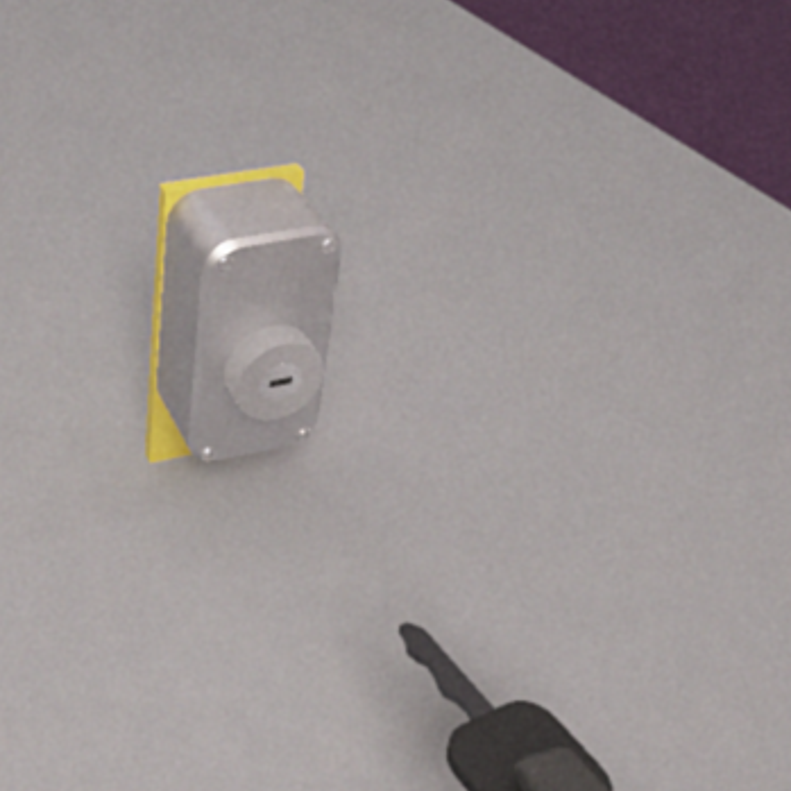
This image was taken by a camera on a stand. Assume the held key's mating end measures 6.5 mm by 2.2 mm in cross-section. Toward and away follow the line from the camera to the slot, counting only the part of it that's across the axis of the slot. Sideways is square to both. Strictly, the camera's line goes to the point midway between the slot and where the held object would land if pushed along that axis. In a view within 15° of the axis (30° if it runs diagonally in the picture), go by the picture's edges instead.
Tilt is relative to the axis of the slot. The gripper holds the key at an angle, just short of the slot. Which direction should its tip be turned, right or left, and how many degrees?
Right, 7.5 degrees
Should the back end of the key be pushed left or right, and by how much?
Left, 7.5°
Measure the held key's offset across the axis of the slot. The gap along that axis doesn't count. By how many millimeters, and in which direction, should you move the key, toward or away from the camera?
5.6 mm away from the camera
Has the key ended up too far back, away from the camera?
No
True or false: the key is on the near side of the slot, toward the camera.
True
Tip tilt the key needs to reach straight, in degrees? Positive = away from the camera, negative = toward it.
+4.9°
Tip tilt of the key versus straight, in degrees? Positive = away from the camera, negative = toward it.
-4.9°
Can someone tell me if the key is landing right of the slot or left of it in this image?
It's landing left of it.
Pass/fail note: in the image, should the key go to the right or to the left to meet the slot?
To the right
